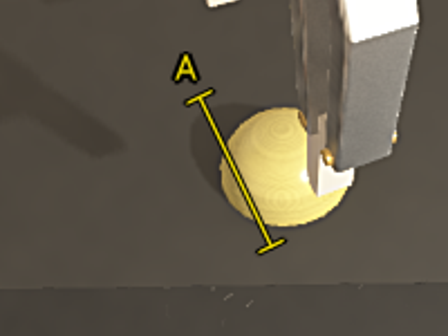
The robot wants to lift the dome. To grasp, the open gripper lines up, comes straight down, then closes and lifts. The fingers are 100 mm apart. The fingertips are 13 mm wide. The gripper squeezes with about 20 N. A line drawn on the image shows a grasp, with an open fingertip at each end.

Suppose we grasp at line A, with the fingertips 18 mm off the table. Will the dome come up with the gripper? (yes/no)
no
